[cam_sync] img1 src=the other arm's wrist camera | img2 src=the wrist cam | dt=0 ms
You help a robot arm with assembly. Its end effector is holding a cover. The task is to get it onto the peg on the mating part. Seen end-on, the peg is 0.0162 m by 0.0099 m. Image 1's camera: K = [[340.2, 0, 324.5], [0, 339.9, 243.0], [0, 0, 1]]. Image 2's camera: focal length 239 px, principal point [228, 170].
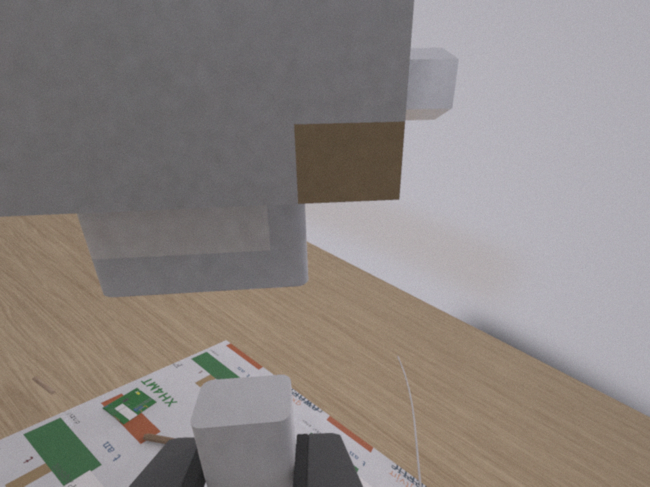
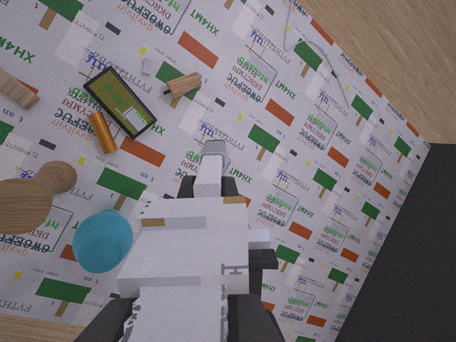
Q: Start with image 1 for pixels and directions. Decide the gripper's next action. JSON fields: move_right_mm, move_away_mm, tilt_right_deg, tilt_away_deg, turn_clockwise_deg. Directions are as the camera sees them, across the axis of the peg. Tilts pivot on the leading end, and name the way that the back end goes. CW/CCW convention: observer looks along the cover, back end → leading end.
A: {"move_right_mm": 0.1, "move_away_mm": 0.0, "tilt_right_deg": 0, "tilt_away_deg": 0, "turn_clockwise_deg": 0}

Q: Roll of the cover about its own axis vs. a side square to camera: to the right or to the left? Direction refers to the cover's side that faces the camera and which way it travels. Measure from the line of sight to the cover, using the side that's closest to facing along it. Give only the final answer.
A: Left

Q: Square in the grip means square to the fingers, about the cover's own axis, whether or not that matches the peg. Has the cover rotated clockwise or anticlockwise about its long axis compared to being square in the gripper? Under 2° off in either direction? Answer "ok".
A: ok

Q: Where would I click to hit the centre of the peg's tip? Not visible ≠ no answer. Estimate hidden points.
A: [243, 399]

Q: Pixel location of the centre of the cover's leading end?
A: [221, 259]

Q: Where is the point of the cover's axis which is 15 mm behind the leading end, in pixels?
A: [203, 149]

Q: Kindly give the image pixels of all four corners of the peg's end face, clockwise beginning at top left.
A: [202, 380], [291, 373], [290, 420], [187, 429]

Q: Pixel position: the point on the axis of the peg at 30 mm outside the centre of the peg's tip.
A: [218, 240]

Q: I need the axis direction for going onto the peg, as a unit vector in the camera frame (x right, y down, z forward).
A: [0.02, 0.91, 0.41]

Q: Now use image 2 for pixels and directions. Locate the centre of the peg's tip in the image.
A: [206, 191]

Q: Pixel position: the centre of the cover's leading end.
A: [202, 213]

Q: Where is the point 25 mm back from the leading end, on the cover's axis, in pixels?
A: [196, 245]

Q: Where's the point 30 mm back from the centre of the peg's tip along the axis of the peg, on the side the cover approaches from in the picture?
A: [202, 216]

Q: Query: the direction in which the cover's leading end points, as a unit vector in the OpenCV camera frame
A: [0.00, -0.33, 0.94]

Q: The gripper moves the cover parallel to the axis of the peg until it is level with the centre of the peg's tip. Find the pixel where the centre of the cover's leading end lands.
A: [206, 191]

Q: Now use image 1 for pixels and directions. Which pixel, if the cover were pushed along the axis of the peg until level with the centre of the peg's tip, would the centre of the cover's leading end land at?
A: [243, 399]
